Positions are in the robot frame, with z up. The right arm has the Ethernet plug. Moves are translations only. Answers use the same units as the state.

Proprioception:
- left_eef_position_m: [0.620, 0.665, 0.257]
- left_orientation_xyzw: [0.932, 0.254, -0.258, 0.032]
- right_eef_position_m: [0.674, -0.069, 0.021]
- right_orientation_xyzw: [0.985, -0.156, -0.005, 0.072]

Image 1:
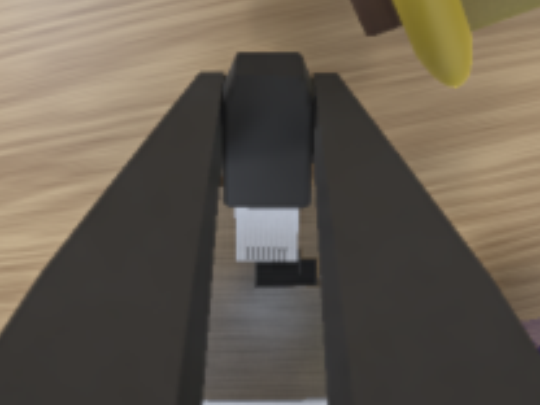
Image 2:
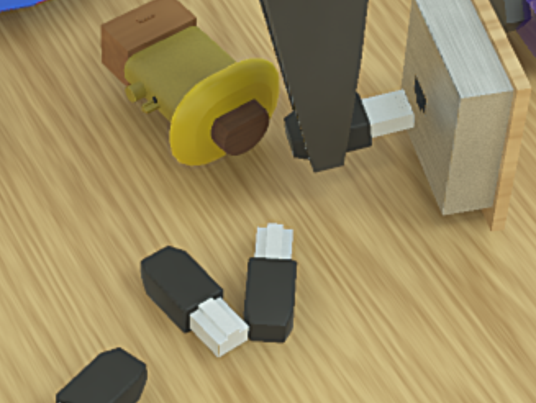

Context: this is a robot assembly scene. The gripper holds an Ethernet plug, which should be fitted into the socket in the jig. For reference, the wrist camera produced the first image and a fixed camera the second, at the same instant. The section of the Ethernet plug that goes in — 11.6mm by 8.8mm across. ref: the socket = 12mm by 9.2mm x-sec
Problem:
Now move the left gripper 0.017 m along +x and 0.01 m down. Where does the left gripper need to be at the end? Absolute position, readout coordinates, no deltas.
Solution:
[0.637, 0.665, 0.247]
